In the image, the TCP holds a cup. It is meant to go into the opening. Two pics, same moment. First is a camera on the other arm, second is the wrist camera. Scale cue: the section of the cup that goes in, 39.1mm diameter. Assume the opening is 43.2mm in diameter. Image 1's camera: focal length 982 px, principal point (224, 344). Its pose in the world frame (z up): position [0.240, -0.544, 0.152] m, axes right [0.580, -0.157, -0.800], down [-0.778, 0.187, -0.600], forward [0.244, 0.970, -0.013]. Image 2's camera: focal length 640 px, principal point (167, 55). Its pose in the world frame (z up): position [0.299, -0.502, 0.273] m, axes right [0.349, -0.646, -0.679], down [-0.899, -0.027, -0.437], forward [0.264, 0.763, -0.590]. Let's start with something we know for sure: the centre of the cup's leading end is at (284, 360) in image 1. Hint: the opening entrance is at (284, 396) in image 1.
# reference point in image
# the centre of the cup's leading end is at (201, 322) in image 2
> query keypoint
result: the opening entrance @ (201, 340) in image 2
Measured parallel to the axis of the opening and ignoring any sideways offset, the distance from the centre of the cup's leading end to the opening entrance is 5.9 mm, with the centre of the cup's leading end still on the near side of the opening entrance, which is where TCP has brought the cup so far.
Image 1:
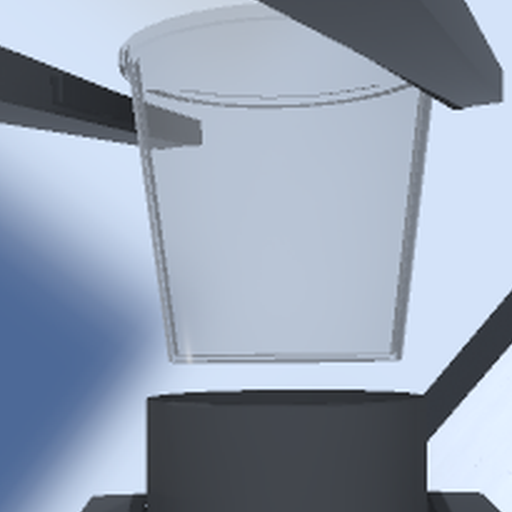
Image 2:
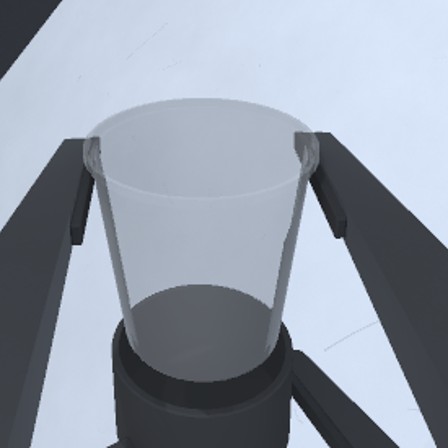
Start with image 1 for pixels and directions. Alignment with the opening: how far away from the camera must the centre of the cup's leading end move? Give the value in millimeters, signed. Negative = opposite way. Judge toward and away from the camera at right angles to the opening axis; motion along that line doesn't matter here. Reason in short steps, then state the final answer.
Image 1: leading end at (284, 360), opening at (284, 396)
Image 2: leading end at (201, 322), opening at (201, 340)
Let g be the gap along the axis, d the offset away from image 1's camera, and s the offset to the right in image 1
s ≈ 0.1 mm
In image 1 it looks 5.9 mm out along the axis: 1.0 g + 0.05 d = 5.9
In image 2 it looks 4.4 mm out along the axis: 0.75 g + 0.57 d + 0.34 s = 4.4
Solving: g = 5.9 mm, d = -0.1 mm
=> +0.1
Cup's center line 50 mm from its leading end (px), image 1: (281, 64)
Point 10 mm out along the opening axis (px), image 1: (283, 336)
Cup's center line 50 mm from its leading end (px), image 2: (200, 144)
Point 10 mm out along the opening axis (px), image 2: (201, 308)
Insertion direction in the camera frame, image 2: [0.02, 0.95, 0.30]
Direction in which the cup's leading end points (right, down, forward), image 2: [0.02, 0.95, 0.30]
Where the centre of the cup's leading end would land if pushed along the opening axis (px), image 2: (202, 341)
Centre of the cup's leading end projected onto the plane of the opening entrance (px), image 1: (284, 396)
